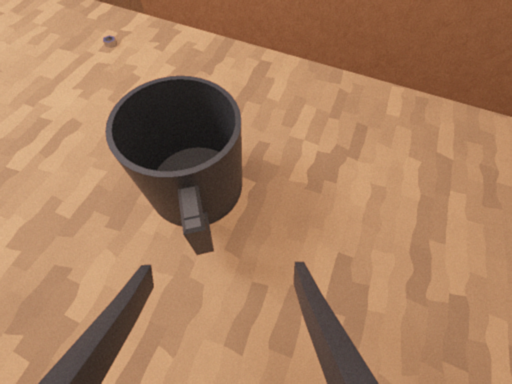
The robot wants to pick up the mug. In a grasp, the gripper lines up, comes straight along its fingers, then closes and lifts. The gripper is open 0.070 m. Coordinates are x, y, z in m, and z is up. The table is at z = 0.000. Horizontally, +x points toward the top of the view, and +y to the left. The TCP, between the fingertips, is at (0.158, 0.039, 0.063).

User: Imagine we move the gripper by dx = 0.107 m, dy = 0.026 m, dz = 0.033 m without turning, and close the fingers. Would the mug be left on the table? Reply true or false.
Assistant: true

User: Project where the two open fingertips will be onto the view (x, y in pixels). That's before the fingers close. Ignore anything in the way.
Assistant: (122, 71) and (245, 73)

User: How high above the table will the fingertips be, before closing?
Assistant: 0.096 m
